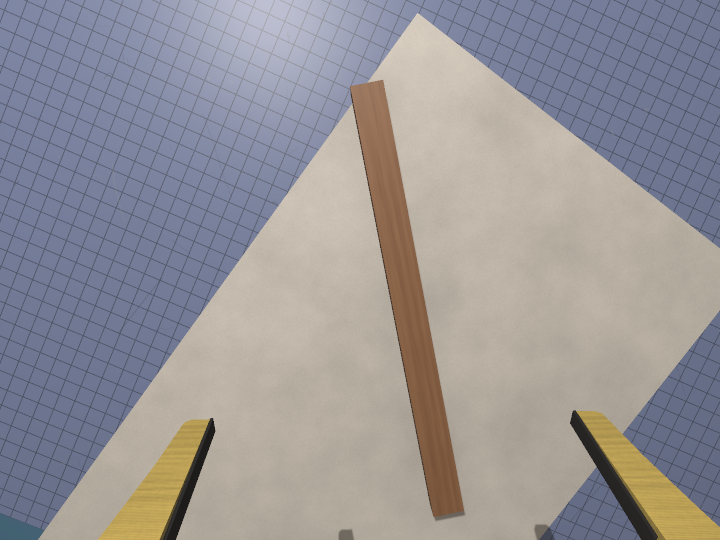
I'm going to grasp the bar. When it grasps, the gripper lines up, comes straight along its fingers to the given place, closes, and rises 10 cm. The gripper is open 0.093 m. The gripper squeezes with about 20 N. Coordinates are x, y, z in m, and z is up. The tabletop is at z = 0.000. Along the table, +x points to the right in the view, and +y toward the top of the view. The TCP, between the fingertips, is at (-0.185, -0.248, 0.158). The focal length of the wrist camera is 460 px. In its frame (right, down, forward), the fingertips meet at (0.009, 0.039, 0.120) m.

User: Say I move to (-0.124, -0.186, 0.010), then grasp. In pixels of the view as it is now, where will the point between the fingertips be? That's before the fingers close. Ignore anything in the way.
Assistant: (476, 210)

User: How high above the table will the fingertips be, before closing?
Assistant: 0.010 m

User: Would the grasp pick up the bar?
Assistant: No.

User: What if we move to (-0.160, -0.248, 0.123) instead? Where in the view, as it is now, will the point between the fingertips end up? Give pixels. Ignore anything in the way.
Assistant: (457, 378)

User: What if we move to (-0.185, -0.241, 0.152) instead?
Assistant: (392, 385)

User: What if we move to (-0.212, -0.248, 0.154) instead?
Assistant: (293, 414)
